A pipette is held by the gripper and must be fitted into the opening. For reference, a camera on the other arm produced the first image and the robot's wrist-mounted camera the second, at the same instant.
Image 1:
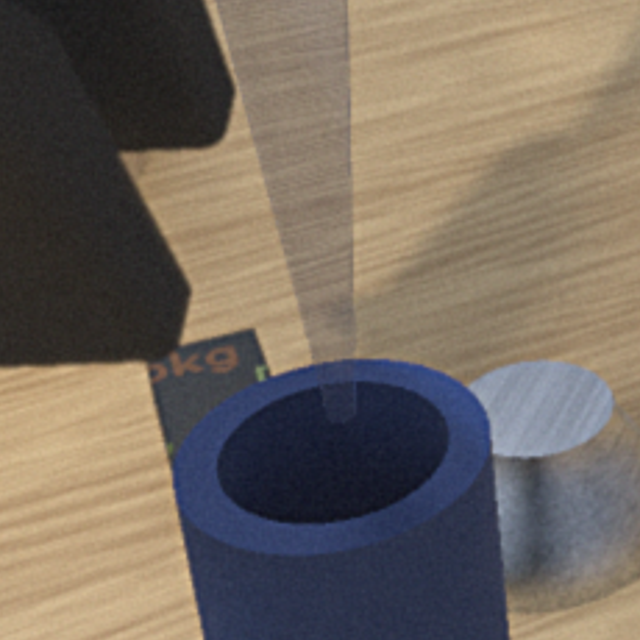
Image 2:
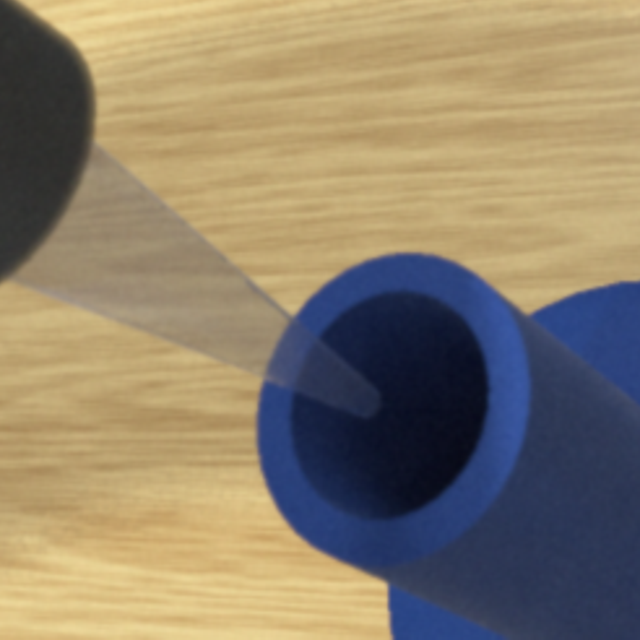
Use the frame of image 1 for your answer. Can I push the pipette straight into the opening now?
Yes. It's lined up and straight, so slide it straight in.
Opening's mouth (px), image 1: (334,448)
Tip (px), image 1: (342,414)
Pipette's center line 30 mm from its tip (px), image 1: (295,88)
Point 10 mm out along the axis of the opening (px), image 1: (320,350)
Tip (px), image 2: (368,402)
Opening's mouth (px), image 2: (386,401)
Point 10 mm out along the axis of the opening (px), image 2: (327,364)
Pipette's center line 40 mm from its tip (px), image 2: (70,220)
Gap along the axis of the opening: 4.2 mm
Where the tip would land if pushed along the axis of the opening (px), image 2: (392,417)
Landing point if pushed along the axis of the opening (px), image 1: (347,454)
